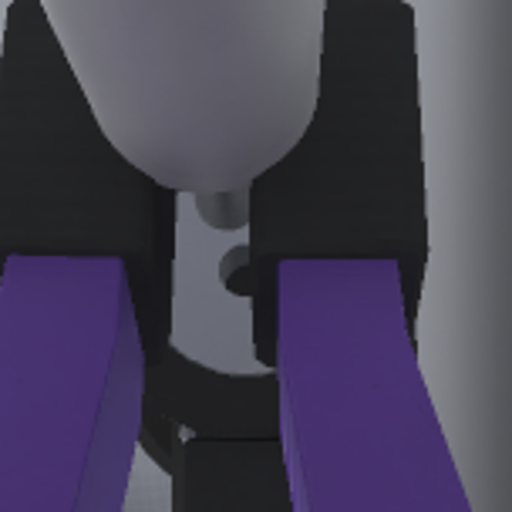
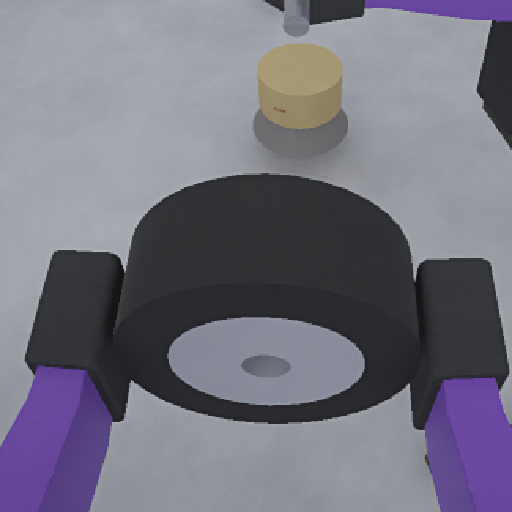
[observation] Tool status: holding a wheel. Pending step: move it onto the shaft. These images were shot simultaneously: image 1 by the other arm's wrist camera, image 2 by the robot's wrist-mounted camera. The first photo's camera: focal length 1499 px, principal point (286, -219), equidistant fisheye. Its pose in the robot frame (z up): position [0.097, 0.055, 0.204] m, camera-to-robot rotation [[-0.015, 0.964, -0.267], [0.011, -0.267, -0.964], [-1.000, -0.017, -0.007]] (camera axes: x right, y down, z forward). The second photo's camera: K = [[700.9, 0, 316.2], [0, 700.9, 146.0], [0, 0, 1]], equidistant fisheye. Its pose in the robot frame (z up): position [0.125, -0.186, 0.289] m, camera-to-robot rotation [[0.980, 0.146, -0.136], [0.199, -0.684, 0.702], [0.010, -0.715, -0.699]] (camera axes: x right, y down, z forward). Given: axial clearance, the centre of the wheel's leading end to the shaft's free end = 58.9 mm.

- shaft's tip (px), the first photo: (227, 198)
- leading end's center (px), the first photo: (246, 270)
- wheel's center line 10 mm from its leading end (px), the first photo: (248, 281)
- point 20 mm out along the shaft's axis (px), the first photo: (235, 238)
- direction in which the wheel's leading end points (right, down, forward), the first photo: [-0.01, -0.46, -0.89]
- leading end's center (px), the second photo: (270, 264)
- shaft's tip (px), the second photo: (296, 26)
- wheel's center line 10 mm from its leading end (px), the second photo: (267, 323)
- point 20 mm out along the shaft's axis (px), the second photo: (293, 89)
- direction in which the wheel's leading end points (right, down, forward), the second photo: [0.00, -0.71, 0.70]
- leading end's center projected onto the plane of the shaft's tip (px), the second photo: (284, 26)
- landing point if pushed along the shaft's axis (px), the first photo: (227, 168)
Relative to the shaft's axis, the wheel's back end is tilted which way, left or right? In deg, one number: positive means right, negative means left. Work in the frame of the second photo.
0
